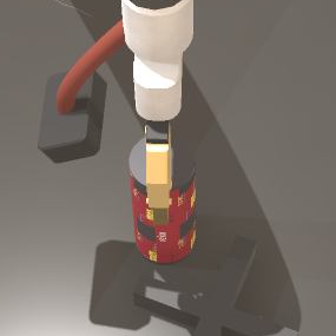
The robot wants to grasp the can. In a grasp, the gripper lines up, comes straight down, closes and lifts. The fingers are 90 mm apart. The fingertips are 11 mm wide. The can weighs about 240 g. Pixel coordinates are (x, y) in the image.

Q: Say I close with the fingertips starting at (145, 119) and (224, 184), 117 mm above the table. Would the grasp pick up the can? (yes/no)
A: no
